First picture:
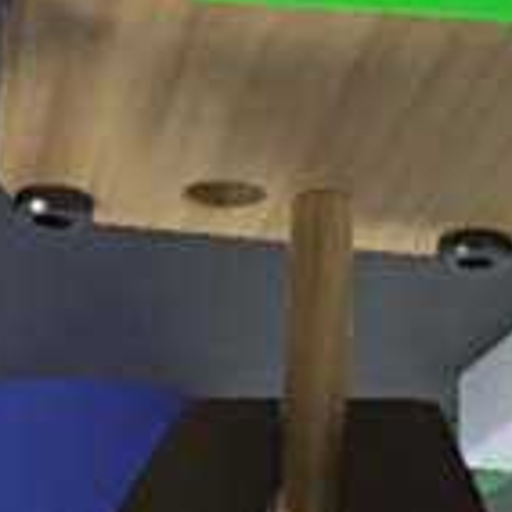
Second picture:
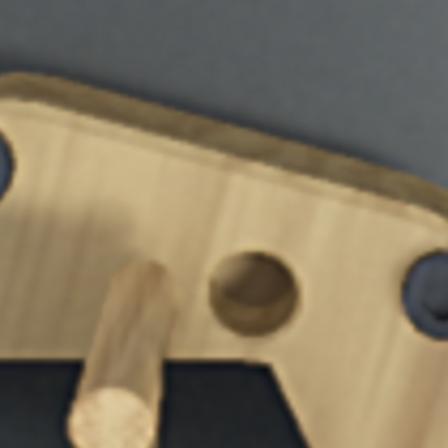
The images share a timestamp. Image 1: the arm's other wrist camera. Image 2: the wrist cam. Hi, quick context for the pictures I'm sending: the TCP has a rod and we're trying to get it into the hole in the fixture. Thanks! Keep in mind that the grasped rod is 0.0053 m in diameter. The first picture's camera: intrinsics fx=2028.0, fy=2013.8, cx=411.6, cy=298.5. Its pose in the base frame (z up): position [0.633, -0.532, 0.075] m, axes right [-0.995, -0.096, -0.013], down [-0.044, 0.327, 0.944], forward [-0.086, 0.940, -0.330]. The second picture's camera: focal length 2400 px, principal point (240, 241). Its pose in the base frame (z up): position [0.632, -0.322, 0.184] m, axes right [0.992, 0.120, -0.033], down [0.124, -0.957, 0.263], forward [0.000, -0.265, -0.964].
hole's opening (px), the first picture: (225, 197)
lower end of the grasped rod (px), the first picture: (322, 200)
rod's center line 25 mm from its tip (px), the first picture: (313, 491)
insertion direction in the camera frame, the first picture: [0.01, -0.94, 0.33]
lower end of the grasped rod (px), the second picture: (145, 292)
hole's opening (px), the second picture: (252, 296)
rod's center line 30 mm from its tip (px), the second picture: (111, 426)
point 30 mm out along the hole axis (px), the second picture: (239, 431)
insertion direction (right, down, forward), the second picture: [0.03, -0.26, 0.96]
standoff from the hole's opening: 0.2 mm
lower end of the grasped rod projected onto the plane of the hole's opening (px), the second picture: (145, 292)
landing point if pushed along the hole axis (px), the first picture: (322, 198)
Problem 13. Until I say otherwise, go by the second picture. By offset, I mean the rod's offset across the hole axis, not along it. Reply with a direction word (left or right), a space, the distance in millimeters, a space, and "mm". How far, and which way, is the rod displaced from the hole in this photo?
left 8.0 mm
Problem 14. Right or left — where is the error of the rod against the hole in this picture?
Left
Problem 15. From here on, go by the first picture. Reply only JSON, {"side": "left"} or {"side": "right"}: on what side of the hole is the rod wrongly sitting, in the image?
{"side": "right"}
